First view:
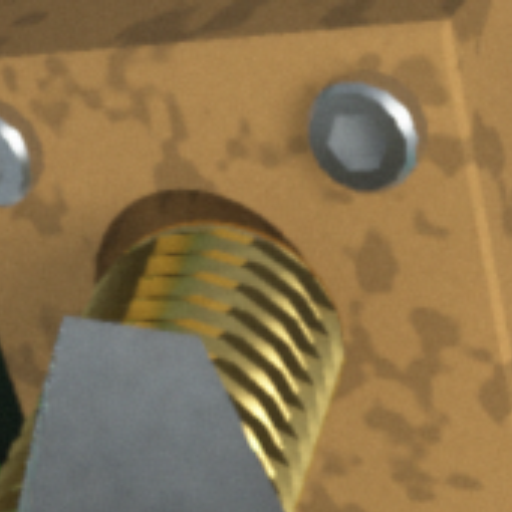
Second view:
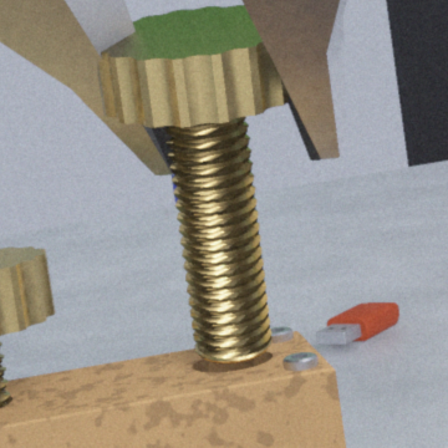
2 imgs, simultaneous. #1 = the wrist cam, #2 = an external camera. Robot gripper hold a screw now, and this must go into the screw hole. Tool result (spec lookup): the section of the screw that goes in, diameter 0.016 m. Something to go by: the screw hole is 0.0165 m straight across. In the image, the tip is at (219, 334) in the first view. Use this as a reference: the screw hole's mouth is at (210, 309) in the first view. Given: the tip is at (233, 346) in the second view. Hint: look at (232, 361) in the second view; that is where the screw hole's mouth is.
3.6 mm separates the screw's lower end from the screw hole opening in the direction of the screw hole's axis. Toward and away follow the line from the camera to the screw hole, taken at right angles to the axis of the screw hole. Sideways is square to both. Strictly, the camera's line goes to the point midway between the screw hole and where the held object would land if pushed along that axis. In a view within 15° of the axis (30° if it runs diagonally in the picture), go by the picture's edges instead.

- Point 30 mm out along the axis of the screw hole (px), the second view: (211, 214)
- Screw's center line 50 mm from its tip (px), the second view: (204, 108)
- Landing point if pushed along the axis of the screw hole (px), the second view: (236, 363)
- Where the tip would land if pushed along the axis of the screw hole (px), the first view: (245, 304)
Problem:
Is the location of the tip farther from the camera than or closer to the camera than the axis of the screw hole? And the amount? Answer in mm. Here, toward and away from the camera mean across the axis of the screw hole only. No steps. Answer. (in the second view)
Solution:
Closer, 3 mm
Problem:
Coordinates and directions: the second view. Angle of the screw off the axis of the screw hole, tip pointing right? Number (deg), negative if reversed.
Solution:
-1
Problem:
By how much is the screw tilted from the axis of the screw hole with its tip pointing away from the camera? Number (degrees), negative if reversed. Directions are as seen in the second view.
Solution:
15
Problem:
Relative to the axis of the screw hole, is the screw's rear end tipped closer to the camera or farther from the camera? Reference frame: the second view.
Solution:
Closer
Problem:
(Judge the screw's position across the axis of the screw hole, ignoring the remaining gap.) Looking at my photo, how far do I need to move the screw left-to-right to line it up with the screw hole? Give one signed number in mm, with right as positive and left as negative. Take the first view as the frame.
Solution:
-1 mm
